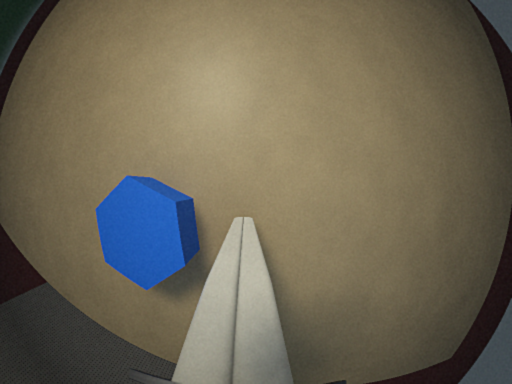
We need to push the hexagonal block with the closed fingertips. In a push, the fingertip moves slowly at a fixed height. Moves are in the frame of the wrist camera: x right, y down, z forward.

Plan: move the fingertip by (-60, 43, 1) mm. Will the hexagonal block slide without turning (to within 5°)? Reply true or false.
false
